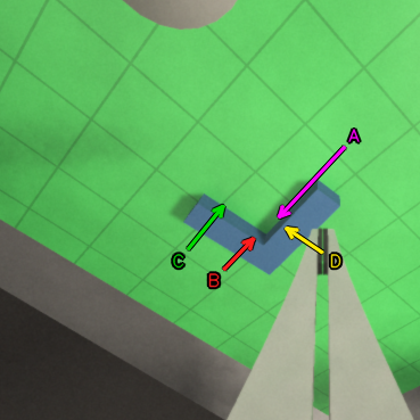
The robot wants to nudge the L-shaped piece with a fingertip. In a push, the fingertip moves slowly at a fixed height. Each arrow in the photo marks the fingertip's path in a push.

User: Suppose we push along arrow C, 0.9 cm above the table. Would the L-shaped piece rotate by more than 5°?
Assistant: Yes.
